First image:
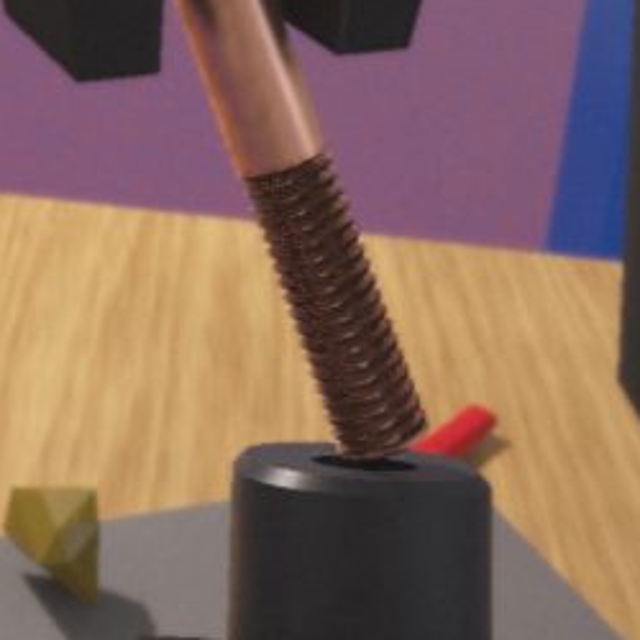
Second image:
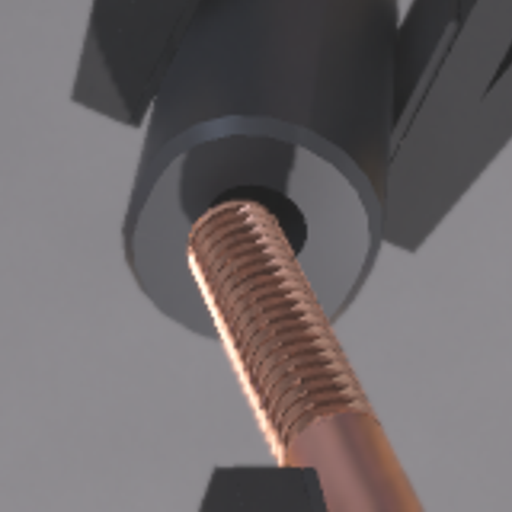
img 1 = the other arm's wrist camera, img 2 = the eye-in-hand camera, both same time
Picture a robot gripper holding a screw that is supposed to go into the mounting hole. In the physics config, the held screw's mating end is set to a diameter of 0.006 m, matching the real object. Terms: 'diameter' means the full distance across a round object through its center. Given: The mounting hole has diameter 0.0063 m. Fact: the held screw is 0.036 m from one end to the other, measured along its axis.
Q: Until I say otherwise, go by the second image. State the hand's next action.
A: Tilt the screw's back end 24° to the left and 3° further from the camera, pivoting on its tip. Shift the screw 1.4 mm to the right. Then guide it straight in.
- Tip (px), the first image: (384, 441)
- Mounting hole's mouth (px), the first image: (364, 463)
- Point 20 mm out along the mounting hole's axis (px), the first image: (369, 126)
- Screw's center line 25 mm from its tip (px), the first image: (243, 51)
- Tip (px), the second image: (230, 237)
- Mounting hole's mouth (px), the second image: (256, 227)
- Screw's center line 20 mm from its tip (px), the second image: (348, 483)
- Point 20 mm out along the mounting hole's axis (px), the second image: (216, 475)
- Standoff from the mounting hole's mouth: 1.2 mm
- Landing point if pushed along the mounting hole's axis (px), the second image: (233, 224)
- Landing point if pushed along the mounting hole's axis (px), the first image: (384, 463)
